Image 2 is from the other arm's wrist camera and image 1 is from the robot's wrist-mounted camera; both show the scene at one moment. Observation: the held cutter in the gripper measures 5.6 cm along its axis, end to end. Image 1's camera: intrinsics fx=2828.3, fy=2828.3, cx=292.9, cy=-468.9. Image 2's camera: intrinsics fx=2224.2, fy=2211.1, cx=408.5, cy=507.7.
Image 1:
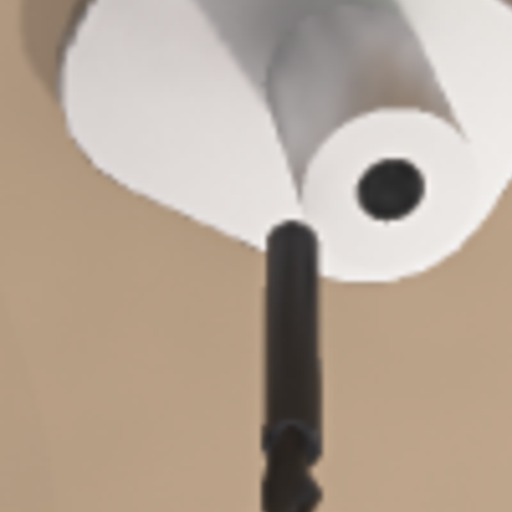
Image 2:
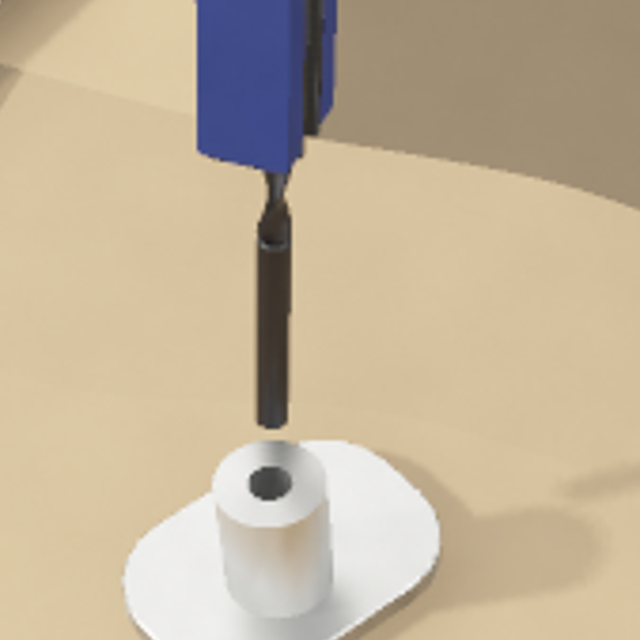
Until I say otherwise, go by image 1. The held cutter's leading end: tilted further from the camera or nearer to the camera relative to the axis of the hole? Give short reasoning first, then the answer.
Leading end at (292, 241)
30 mm back along its center line: (292, 499)
If it were straight, that would be at (376, 503)
The difference has a component of 29.2 px nearer to the camera
At about 14.12 px/mm, that's 29.2 / 14.12 = 2.1 mm
Its back end leans asin(2.1 / 30) = 4° that way, so its leading end points further from the camera
Answer: Further
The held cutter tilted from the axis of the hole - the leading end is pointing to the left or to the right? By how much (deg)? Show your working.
Leading end at (292, 241)
30 mm back along its center line: (292, 499)
If it were straight, that would be at (376, 503)
The difference has a component of 77.5 px to the left
At about 16.88 px/mm, that's 77.5 / 16.88 = 4.6 mm
Its back end leans asin(4.6 / 30) = 9° that way, so its leading end points to the right
Answer: Right, 9°
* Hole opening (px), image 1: (390, 189)
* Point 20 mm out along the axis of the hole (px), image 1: (453, 348)
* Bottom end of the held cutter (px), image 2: (271, 421)
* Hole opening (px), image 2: (269, 483)
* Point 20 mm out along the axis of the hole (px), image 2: (257, 359)
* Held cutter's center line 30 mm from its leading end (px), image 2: (274, 197)
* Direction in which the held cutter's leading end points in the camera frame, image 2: [-0.05, 0.74, 0.67]
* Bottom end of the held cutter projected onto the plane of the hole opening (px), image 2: (272, 431)
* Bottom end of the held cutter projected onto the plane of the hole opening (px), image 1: (288, 229)
